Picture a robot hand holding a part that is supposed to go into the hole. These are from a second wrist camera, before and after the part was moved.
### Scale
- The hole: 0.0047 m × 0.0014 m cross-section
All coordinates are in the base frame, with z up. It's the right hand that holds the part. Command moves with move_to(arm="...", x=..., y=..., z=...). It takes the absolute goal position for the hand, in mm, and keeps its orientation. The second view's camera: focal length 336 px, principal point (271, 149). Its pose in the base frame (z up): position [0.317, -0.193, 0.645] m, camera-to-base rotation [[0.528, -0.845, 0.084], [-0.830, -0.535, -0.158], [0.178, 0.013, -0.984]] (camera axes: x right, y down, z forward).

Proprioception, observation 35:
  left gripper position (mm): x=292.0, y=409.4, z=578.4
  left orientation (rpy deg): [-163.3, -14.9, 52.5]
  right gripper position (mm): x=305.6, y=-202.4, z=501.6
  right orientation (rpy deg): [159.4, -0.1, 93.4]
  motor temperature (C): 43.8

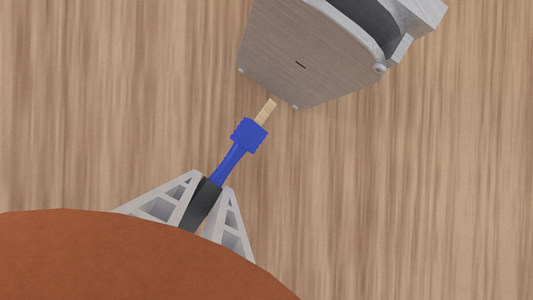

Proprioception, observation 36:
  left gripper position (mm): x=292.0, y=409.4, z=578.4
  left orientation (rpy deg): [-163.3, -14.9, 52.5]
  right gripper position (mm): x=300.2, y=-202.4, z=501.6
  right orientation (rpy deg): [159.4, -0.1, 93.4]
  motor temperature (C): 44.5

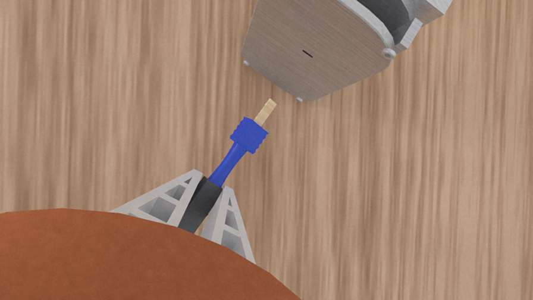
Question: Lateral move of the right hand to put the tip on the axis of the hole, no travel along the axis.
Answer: move_to(arm="right", x=300.2, y=-203.0, z=511.4)

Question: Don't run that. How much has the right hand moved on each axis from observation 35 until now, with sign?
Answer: x=-5.4, y=0.0, z=0.0

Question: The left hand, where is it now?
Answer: x=292.0, y=409.4, z=578.4

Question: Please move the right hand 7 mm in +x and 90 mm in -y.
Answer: move_to(arm="right", x=307.2, y=-292.4, z=501.6)
